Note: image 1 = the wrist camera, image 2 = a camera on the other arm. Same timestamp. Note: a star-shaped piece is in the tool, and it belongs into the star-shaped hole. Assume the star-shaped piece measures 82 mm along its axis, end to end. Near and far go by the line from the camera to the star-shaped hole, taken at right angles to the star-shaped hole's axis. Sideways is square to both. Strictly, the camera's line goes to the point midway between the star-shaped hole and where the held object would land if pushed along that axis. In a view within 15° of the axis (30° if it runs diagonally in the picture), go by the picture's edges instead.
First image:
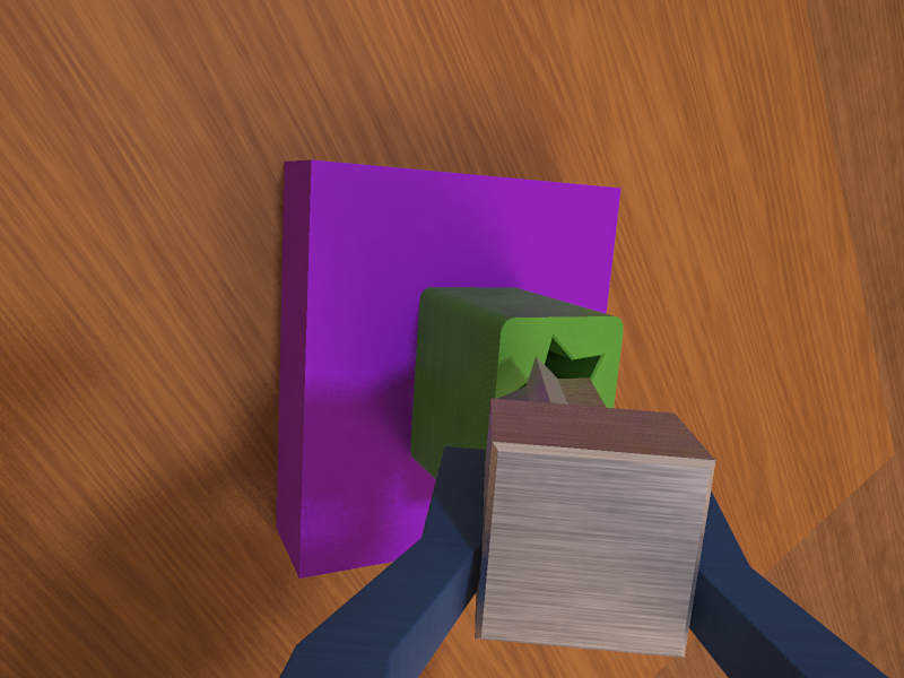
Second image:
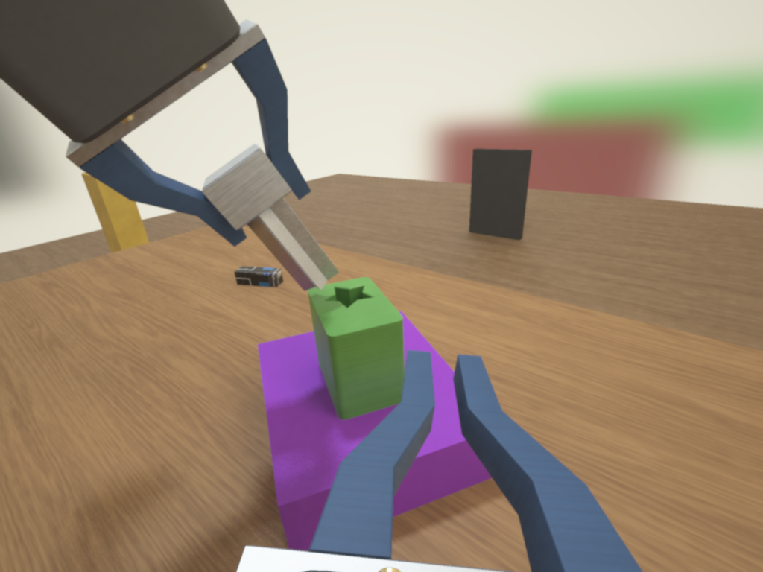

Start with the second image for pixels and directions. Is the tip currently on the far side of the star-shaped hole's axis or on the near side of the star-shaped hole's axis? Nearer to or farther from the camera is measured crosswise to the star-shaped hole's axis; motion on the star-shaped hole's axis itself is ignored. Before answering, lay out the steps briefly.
The second image: tip at (322, 278), star-shaped hole at (348, 294)
The first image: tip at (546, 402), star-shaped hole at (562, 389)
Let g be the gap along the axis, d the offset away from the second image's camera, and s the offset to the right in the second image
s ≈ -15.3 mm
In the second image it looks 11.8 mm out along the axis: 0.9 g + 0.45 d + 0.02 s = 11.8
In the first image it looks 5.3 mm across the axis (down is positive): -0.97 d - 0.23 s = 5.3
Solving: g = 14.4 mm, d = -1.8 mm
Final answer: near side

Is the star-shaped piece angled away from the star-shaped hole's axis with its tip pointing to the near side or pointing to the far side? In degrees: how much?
far side, 6 deg

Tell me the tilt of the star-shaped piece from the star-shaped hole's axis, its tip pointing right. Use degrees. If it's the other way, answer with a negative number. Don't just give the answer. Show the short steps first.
Tip at (322, 278)
50 mm back along its center line: (270, 213)
If it were straight, that would be at (311, 197)
The difference has a component of 42.4 px left
At about 1.83 px/mm, that's 42.4 / 1.83 = 23.2 mm
Its back end leans asin(23.2 / 50) = 28° that way, so its tip points right
Final answer: 28
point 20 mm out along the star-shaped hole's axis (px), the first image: (603, 409)
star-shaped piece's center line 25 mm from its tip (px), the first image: (555, 433)
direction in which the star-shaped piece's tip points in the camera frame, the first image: [0.04, -0.20, 0.98]
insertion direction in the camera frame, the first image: [-0.44, -0.21, 0.87]
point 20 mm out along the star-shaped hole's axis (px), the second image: (345, 266)
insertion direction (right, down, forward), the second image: [0.05, 0.90, 0.43]
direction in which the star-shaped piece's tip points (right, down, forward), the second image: [0.49, 0.70, 0.52]
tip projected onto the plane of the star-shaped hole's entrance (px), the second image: (324, 298)
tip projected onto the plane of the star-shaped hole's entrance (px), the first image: (519, 388)
